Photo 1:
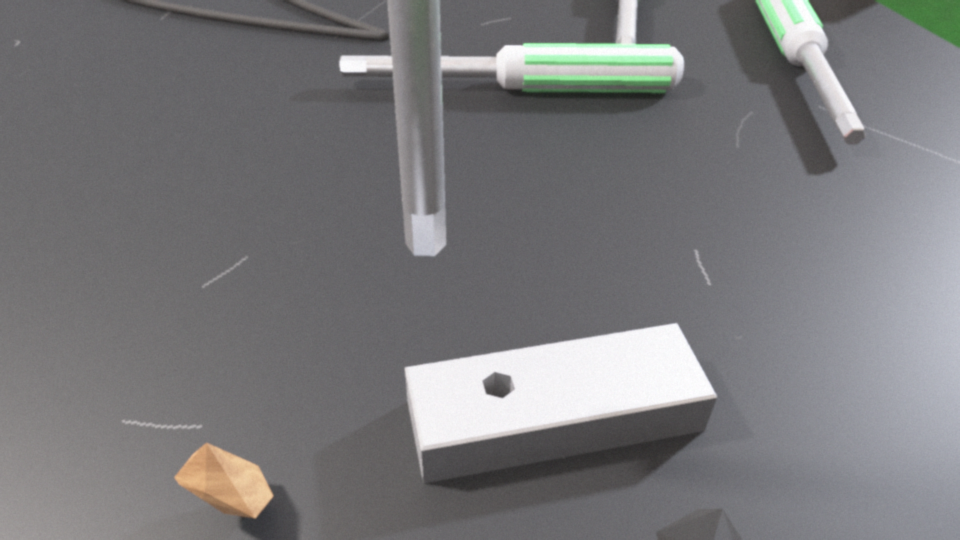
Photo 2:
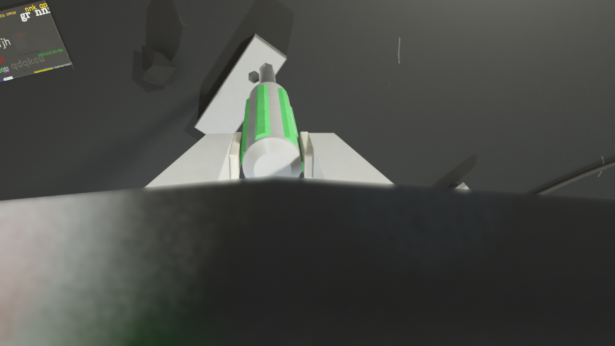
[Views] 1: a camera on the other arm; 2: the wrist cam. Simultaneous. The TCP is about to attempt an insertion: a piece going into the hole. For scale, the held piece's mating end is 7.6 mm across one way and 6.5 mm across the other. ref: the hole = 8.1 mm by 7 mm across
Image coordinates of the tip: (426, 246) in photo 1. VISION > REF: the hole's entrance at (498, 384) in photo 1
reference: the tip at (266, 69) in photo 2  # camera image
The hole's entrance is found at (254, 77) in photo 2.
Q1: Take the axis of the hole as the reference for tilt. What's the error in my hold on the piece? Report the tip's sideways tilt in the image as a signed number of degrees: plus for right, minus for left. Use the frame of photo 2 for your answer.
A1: -2°
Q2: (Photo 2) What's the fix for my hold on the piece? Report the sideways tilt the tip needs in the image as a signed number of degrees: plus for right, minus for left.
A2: 2°
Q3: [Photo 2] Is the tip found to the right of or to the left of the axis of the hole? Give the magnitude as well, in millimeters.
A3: Right, 9 mm
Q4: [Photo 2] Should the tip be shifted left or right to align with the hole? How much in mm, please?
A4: Left, 9 mm
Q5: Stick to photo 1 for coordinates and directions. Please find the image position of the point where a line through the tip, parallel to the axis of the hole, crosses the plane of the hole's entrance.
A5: (433, 396)
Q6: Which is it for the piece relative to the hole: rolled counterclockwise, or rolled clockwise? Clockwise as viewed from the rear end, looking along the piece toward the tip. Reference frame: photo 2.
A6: Counterclockwise
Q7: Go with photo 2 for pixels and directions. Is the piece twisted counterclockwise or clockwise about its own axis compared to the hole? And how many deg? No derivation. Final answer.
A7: Counterclockwise, 16°
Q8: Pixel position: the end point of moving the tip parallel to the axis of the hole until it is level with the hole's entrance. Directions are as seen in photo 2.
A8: (268, 56)
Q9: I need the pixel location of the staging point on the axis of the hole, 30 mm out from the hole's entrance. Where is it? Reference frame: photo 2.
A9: (251, 87)
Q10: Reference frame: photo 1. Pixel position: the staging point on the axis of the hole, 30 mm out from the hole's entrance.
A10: (503, 293)
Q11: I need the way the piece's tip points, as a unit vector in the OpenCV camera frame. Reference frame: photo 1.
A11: [0.00, 0.75, 0.67]
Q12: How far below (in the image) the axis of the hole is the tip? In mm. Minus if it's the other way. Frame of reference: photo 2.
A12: -13
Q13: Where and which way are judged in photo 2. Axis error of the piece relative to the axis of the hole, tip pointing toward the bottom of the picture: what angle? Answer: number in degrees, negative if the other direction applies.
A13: -1
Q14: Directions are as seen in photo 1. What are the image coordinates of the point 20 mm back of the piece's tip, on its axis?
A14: (421, 155)
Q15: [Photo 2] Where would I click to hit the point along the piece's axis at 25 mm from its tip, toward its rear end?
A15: (267, 80)
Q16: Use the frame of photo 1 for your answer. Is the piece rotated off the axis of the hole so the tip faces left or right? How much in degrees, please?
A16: 0°
